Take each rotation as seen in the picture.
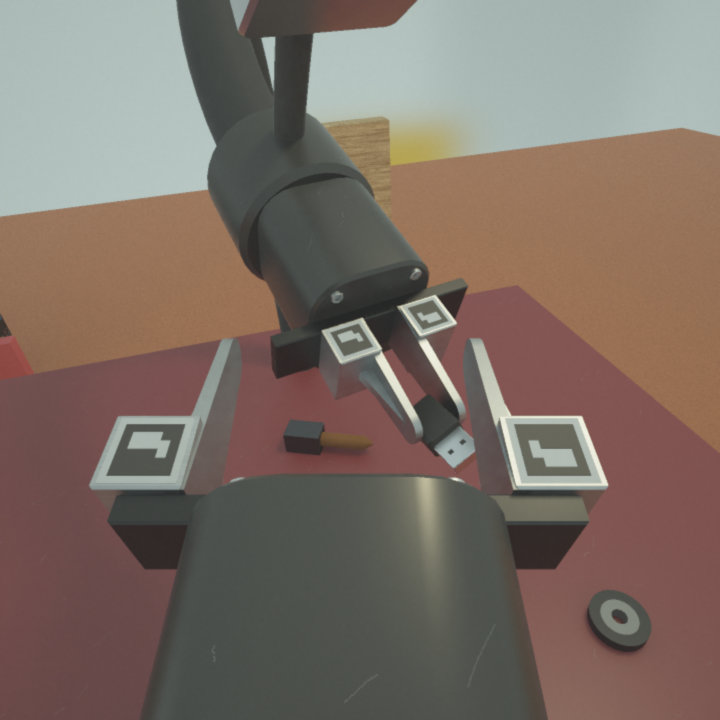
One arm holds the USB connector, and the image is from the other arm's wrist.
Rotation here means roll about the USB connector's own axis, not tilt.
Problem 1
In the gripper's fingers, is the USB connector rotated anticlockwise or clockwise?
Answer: anticlockwise

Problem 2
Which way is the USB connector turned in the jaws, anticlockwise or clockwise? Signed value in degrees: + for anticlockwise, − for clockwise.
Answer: 25
